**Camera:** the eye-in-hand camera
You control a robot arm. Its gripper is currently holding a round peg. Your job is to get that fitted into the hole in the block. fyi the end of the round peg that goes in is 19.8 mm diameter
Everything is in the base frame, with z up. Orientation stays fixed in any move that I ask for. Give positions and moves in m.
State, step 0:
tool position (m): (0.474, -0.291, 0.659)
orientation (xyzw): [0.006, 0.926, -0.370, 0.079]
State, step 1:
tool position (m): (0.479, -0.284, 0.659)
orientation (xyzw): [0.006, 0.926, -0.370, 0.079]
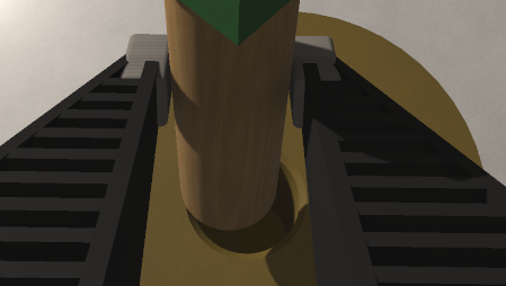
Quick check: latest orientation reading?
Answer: [0.006, 0.926, -0.370, 0.079]

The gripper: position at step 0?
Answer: (0.474, -0.291, 0.659)
